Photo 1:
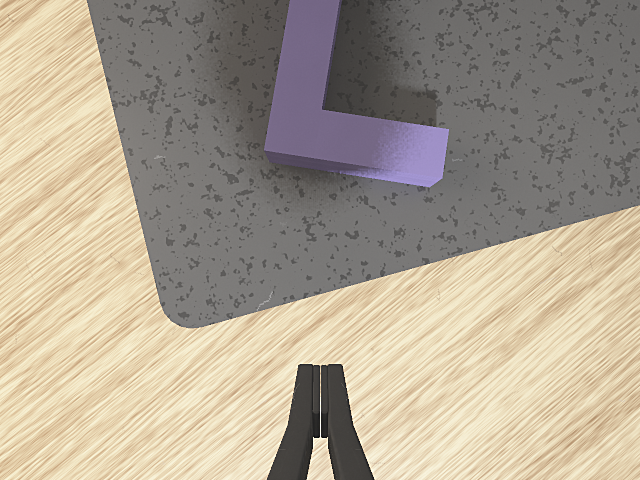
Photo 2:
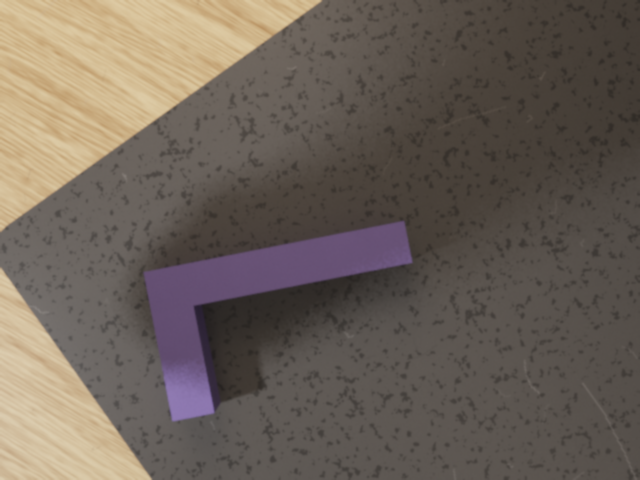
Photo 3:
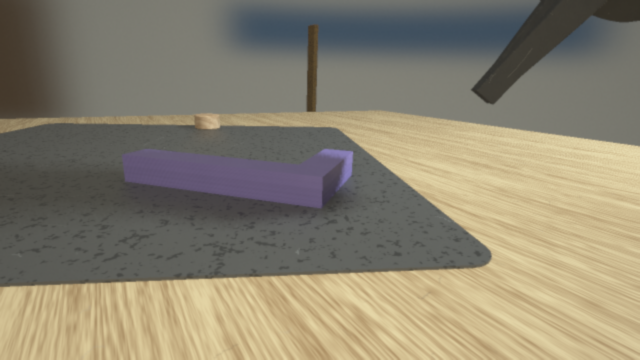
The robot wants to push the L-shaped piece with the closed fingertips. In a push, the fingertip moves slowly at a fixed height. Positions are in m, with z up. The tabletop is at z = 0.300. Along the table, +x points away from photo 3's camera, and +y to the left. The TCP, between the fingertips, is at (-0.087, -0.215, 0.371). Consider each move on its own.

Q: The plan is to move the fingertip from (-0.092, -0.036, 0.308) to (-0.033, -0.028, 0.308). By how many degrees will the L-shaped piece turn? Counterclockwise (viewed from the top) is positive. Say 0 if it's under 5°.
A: -32

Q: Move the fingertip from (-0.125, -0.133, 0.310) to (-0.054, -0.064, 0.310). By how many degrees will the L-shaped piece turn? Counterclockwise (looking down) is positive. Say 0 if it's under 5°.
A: 16

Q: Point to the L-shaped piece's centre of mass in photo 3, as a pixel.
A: (256, 173)

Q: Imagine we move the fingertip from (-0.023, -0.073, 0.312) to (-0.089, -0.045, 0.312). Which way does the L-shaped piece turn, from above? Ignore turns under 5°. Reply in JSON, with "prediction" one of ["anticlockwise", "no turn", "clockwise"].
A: {"prediction": "anticlockwise"}

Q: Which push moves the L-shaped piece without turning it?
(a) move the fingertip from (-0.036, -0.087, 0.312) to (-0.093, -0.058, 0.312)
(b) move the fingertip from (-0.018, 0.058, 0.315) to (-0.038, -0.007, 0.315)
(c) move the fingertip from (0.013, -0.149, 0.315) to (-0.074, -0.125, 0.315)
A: (b)

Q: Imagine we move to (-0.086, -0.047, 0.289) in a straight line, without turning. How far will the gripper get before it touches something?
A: About 0.108 m

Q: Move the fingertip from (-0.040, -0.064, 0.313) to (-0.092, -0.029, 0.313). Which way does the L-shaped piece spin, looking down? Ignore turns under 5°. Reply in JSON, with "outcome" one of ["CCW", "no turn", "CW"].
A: {"outcome": "CCW"}

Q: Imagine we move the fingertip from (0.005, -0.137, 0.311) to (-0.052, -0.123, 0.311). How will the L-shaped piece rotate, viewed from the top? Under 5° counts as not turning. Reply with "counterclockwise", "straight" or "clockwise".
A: clockwise

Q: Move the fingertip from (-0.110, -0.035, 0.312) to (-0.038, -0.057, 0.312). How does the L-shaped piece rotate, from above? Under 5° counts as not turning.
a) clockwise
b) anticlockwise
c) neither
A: a
